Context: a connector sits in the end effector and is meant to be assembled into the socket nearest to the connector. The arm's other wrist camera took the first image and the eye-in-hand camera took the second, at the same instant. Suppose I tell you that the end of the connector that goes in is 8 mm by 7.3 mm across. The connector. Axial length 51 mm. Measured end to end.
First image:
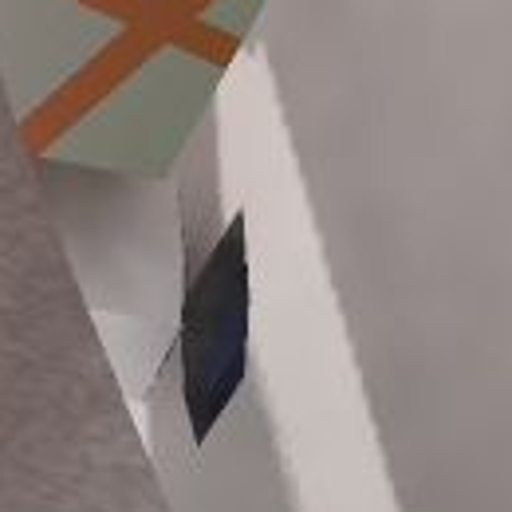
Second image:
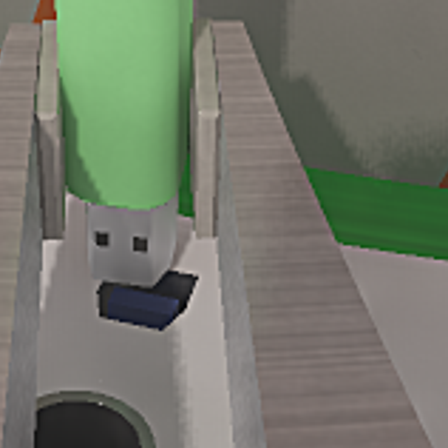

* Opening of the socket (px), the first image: (215, 332)
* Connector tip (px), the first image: (160, 300)
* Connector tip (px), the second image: (129, 259)
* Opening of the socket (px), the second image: (143, 295)
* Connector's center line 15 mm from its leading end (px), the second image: (128, 139)
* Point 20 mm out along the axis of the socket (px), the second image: (142, 133)
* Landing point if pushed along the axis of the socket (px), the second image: (130, 272)
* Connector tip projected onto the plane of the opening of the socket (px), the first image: (196, 307)

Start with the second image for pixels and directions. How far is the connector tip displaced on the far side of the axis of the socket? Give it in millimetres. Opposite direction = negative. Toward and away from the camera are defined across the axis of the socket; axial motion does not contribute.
3

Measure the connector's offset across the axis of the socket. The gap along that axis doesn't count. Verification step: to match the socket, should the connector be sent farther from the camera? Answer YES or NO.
NO

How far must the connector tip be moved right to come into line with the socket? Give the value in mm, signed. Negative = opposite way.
1

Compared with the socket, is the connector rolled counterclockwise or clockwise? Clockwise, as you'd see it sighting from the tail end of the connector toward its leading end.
Counterclockwise

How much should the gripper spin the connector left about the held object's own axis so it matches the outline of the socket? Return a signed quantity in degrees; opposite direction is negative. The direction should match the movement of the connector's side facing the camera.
6
